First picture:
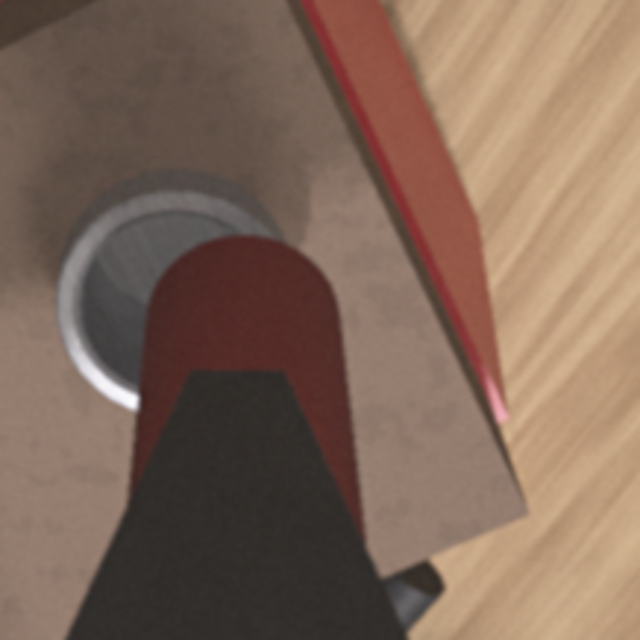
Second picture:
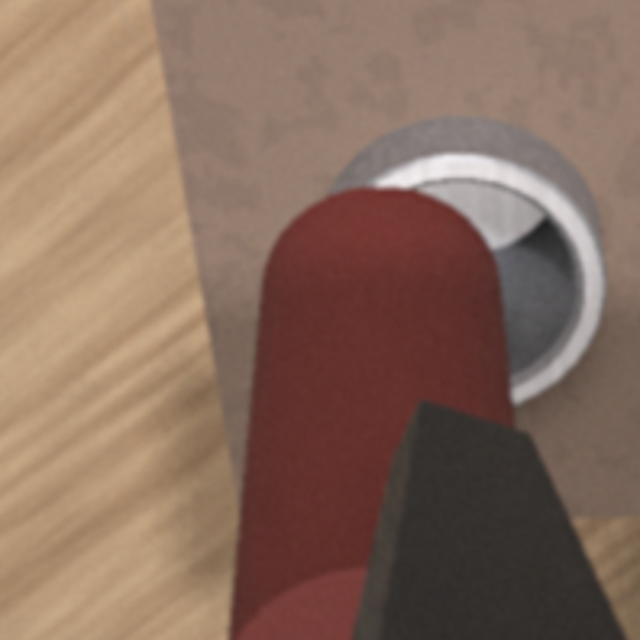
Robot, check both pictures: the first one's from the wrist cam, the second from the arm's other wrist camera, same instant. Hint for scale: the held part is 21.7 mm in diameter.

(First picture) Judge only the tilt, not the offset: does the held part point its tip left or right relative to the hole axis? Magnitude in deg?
1 degree right
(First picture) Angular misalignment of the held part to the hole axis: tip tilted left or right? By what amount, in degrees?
1 degree right
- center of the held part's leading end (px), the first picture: (243, 326)
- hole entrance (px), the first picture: (176, 309)
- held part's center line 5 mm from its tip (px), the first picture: (243, 345)
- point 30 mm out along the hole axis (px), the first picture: (174, 423)
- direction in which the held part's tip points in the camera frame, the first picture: [0.01, -0.51, 0.86]
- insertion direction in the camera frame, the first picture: [-0.01, -0.48, 0.88]
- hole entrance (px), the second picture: (458, 292)
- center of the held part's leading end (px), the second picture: (381, 295)
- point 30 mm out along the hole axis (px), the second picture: (456, 478)
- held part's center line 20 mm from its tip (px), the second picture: (381, 412)
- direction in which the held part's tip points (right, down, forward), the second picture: [0.00, -0.60, 0.80]
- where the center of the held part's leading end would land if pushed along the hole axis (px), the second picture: (383, 266)
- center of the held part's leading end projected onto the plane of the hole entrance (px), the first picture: (241, 308)
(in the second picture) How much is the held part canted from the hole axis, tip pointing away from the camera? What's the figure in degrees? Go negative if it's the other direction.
1
